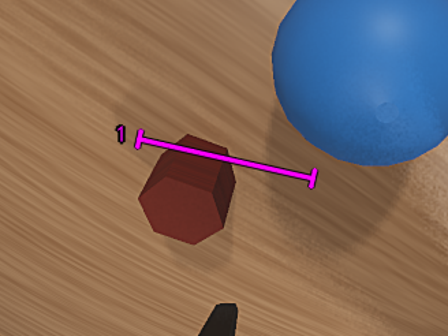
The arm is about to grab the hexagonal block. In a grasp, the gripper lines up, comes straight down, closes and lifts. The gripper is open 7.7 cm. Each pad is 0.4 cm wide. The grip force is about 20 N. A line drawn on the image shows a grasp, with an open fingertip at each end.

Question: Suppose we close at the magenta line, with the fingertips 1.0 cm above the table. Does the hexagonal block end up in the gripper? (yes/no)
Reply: no
